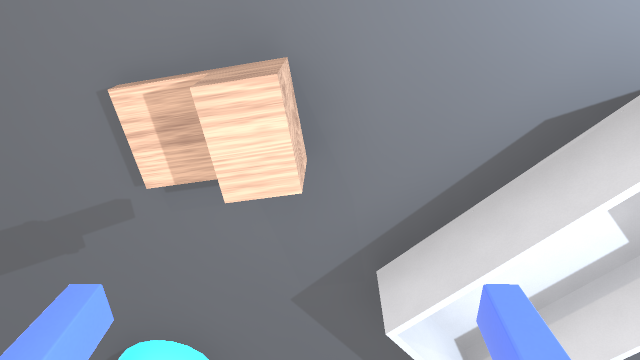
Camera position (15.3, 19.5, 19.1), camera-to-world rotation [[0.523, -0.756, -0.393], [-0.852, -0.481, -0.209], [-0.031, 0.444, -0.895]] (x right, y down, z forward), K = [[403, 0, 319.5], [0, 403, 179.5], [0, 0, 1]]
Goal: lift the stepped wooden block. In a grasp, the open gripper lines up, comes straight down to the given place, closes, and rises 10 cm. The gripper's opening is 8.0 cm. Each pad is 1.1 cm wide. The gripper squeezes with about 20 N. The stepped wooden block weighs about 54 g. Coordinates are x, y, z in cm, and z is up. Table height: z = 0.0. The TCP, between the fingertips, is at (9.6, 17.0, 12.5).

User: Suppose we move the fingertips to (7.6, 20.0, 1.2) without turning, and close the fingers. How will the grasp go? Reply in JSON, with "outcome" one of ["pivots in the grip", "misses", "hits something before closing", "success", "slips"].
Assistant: {"outcome": "success"}

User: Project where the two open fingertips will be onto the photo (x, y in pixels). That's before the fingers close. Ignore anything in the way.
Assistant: (153, 132) and (322, 130)

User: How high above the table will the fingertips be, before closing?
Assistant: 1.2 cm
